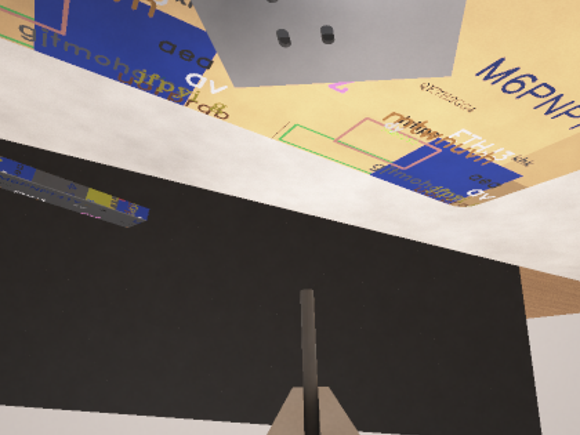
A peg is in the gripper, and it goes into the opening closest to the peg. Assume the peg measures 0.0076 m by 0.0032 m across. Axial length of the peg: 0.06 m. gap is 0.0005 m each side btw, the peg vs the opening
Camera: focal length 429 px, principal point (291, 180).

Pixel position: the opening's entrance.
(327, 35)
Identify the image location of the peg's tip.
(306, 292)
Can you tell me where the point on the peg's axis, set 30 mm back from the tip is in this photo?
(312, 433)
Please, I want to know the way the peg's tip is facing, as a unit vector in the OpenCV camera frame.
[-0.02, -0.89, 0.46]
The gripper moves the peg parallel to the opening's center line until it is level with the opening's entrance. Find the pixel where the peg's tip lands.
(327, 34)
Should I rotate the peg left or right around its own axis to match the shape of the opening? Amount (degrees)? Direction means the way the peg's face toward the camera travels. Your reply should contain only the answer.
Left, 9.4 degrees
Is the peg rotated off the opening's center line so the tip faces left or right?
Left
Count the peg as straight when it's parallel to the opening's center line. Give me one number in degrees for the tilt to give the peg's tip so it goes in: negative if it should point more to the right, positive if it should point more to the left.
-6.7°
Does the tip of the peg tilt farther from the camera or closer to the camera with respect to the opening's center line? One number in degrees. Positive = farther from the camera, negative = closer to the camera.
1.4
